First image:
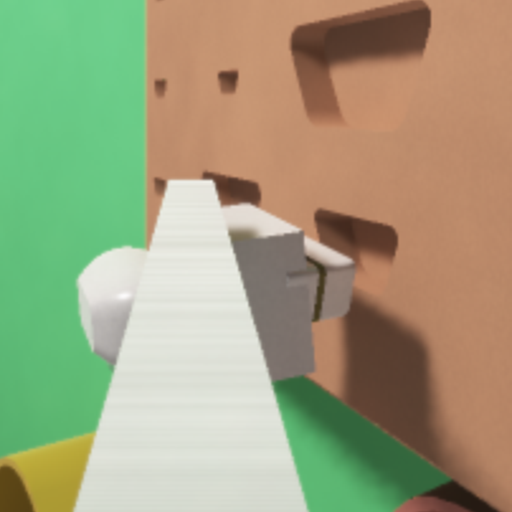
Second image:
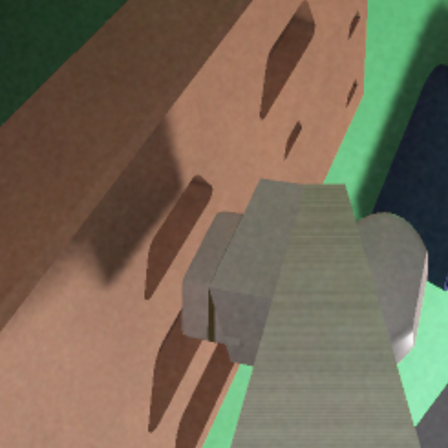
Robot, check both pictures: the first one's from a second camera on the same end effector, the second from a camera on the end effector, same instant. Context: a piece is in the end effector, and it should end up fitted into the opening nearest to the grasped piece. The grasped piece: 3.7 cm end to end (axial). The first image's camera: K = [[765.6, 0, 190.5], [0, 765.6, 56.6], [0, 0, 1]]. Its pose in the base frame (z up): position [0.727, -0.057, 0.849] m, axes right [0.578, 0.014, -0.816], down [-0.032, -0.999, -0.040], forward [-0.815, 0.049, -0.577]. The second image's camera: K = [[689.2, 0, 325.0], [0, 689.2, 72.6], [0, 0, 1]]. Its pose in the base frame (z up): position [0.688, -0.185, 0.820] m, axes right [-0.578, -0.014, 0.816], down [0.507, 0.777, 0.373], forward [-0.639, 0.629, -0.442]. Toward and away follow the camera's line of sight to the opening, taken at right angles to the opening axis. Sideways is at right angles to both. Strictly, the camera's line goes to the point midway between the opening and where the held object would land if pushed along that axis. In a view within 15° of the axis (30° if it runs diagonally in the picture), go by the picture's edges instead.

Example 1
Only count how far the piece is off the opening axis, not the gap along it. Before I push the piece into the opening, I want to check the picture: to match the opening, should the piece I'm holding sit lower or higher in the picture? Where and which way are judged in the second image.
higher
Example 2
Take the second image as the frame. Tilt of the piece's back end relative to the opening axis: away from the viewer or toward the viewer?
toward
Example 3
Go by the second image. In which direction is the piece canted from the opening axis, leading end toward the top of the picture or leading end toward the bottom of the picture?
down
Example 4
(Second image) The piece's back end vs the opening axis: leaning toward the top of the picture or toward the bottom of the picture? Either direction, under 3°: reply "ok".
up
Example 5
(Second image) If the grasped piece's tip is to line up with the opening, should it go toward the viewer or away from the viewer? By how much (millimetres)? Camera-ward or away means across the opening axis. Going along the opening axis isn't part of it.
away, 4.6 mm
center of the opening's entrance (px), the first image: (352, 251)
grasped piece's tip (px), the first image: (323, 272)
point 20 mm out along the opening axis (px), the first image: (242, 258)
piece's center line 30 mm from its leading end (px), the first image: (135, 304)
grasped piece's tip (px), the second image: (205, 260)
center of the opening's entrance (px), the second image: (178, 226)
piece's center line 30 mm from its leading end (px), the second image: (375, 289)
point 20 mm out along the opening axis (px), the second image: (279, 257)
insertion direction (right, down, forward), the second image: [-0.94, -0.21, 0.25]
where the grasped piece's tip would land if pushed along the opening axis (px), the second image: (160, 246)
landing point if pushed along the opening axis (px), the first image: (372, 268)
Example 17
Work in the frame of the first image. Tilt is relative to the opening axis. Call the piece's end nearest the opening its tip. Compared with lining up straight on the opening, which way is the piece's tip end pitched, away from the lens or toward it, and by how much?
Toward the lens, 6°
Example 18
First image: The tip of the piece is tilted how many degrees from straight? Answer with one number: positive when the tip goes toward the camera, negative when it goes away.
+6°
